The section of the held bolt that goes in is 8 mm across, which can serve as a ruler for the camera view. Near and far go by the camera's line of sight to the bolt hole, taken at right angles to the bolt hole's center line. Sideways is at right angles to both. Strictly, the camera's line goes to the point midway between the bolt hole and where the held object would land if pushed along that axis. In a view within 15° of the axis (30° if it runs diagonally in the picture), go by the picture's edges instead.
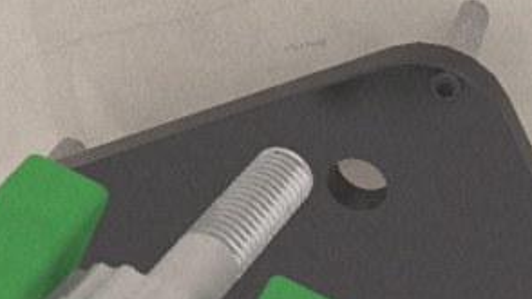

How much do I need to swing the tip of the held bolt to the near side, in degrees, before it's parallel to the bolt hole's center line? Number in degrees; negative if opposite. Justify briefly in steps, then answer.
If it were straight, the held bolt would be seen about 35° from end-on
It's seen about 41° from end-on
Its tail end leans 41 - 35 = 6° to the far side, so its tip points to the near side
Answer: -6
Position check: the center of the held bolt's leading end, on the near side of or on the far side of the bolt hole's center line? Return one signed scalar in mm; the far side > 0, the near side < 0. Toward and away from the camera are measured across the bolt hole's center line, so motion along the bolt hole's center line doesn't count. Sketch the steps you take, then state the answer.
Tip at [285, 172], bolt hole at [356, 185]
Gap along the axis ≈ 13.8 mm
Pushed straight in, it lands at [313, 124]
Its miss has a component of 33.7 px to the near side
Scale that way ≈ 5.81 px/mm
Offset = 33.7 / 5.81 = 5.8 mm
Answer: -5.8
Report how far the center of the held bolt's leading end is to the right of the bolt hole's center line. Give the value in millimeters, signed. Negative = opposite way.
-9.1
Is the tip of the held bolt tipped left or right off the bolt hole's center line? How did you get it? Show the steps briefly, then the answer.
Tip at [285, 172]
20 mm back along its center line: [212, 255]
If it were straight, that would be at [238, 255]
The difference has a component of 23.6 px left
At about 8.97 px/mm, that's 23.6 / 8.97 = 2.6 mm
Its tail end leans asin(2.6 / 20) = 7° that way, so its tip points right
Answer: right
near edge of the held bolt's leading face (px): [295, 152]
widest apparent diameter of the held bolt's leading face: 61 px
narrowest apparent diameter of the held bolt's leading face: 44 px
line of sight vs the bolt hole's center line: 34°
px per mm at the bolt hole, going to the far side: 5.7
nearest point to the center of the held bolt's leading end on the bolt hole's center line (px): [333, 235]
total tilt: 9°
